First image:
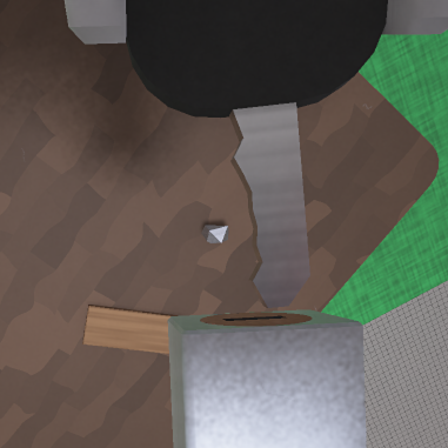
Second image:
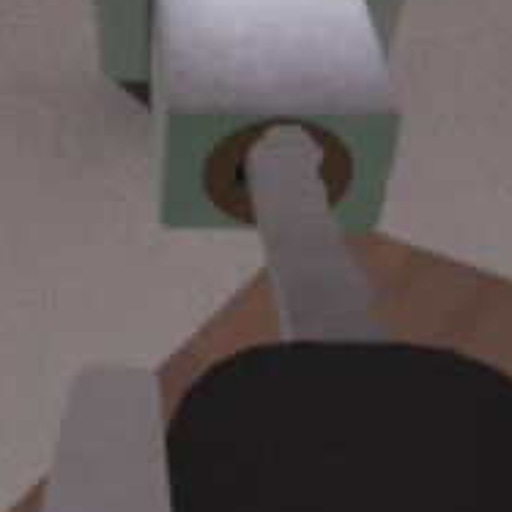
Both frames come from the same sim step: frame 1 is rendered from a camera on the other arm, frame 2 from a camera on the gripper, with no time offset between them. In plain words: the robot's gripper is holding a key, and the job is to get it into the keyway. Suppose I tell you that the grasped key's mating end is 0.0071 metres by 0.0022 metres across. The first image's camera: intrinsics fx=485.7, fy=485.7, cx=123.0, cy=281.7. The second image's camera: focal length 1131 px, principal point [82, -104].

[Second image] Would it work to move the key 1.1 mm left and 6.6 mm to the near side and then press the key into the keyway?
Not yet. That move goes the wrong way. Swing the key's tail end 2.9° left, pivoting on its tip. Roll it 3.6° counterclockwise, as seen from its tail end. Shift the key 1.1 mm left and 6.6 mm to the far side. Then guide it straight in.
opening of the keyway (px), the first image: [254, 318]
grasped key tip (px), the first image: [275, 306]
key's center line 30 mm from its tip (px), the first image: [251, 21]
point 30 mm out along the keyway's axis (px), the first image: [245, 67]
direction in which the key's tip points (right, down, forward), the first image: [0.10, 0.99, 0.05]
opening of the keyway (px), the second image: [277, 174]
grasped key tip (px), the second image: [284, 135]
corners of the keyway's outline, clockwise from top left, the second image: [236, 163], [321, 165], [318, 185], [233, 183]
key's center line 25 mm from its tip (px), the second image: [360, 413]
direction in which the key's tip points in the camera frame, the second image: [-0.04, -0.53, 0.85]
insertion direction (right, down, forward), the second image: [0.01, -0.53, 0.85]
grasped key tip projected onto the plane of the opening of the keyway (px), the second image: [280, 117]
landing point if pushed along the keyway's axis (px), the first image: [276, 325]
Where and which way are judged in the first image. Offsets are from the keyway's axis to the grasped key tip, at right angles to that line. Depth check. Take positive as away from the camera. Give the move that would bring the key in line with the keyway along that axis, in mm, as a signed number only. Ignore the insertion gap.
+6.3
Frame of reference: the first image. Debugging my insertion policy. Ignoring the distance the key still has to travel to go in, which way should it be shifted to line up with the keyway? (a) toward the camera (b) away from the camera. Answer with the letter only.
b
